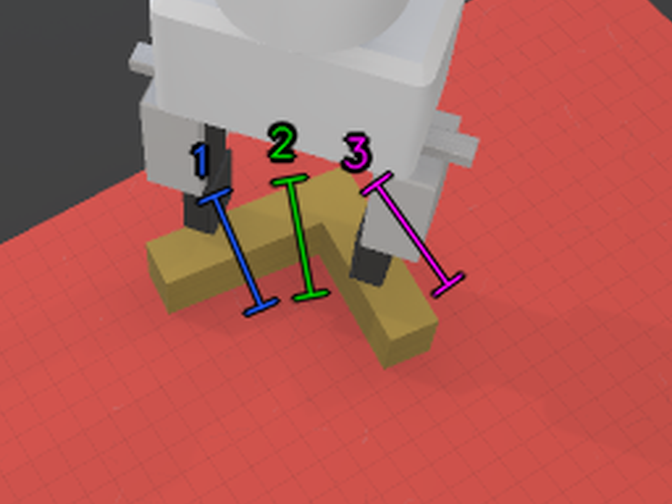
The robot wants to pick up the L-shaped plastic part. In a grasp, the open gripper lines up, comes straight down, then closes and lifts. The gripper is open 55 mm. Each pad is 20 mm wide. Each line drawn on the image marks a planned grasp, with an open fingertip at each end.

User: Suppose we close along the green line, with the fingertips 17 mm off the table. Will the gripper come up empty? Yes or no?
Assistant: No
